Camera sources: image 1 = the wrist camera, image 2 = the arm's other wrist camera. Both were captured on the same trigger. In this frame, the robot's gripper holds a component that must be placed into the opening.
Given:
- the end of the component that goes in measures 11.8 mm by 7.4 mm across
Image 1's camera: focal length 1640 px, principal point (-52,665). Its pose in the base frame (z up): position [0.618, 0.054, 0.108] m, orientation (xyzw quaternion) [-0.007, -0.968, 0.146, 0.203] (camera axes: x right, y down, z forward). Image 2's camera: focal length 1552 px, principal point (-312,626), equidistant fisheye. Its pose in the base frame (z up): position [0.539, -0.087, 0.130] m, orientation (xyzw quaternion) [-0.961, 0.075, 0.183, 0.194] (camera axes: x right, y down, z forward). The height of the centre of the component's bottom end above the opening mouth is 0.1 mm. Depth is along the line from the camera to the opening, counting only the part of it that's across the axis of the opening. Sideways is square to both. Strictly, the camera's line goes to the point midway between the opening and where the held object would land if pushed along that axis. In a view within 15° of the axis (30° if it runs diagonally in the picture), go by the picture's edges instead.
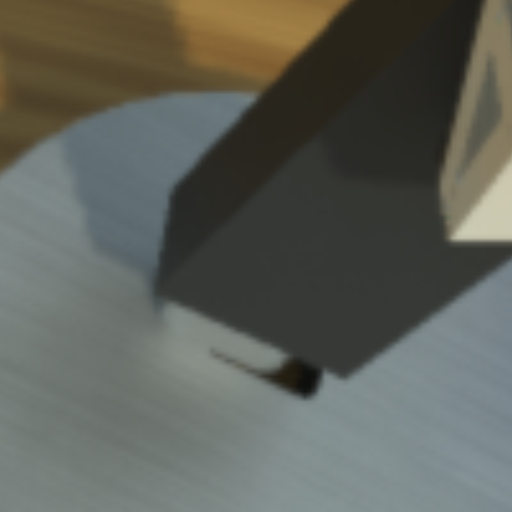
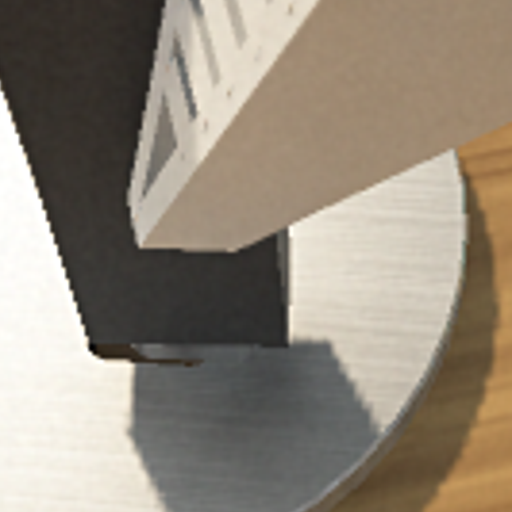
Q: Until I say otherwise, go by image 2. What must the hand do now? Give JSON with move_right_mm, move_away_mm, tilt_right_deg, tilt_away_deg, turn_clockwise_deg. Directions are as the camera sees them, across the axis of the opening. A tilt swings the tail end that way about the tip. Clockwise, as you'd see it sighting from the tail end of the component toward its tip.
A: {"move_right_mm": -4.1, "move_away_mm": 1.1, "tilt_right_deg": 0, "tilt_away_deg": 0, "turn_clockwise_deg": 3}

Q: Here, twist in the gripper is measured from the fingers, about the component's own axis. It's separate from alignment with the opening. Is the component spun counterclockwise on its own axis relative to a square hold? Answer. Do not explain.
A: No

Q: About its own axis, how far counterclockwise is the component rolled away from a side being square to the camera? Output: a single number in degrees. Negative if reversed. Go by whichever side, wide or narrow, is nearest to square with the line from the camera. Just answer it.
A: -13.0
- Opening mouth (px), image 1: (263,338)
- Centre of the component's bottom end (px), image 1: (221,317)
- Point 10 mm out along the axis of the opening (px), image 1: (335,279)
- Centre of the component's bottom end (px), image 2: (197,327)
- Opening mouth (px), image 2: (152,327)
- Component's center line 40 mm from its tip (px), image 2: (133,44)
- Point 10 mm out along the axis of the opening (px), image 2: (137,269)
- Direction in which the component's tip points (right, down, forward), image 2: [0.38, 0.35, 0.86]
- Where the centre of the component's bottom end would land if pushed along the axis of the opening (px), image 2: (197,328)
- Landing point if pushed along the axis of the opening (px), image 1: (220,318)

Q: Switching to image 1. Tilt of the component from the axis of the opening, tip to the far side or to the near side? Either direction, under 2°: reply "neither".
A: neither

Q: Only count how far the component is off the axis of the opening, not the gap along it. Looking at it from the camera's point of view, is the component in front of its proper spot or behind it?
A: front

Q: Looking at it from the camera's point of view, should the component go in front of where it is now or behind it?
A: behind
